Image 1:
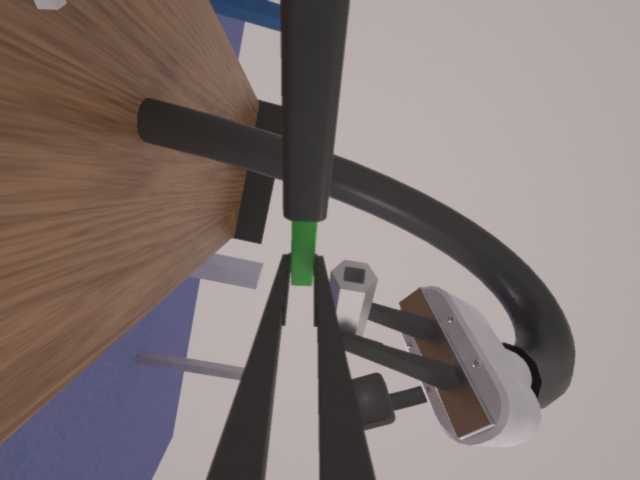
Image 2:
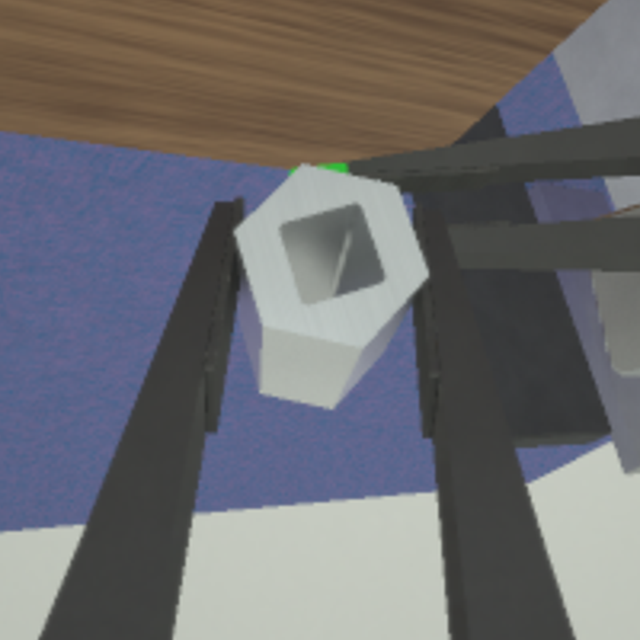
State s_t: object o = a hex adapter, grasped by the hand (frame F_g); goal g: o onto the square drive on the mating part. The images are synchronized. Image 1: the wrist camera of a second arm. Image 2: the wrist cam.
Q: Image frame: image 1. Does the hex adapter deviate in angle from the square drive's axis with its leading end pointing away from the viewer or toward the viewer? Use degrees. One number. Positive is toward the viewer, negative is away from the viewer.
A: -3.2
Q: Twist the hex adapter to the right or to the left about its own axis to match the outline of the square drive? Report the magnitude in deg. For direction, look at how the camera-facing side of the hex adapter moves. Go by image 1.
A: 9.7° right
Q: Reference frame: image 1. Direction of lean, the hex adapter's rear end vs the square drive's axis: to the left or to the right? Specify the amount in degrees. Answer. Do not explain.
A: 0.5° right
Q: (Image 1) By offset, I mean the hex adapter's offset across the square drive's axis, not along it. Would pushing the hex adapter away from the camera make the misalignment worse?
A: Yes
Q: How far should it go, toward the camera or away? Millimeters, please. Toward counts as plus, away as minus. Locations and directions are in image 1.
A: +8.2 mm
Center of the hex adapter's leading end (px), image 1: (354, 274)
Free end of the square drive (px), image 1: (301, 277)
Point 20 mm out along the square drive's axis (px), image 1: (300, 304)
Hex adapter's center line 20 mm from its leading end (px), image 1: (349, 302)
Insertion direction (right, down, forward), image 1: [0.07, -0.73, -0.68]
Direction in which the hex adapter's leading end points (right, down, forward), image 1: [0.07, -0.77, -0.63]
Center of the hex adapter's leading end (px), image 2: (310, 338)
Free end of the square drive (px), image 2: (321, 192)
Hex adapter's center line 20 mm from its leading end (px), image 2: (318, 307)
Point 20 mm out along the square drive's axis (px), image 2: (322, 145)
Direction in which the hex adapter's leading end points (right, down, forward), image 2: [-0.12, 0.38, 0.92]
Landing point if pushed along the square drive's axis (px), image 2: (310, 342)
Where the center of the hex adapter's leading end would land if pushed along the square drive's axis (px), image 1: (355, 271)
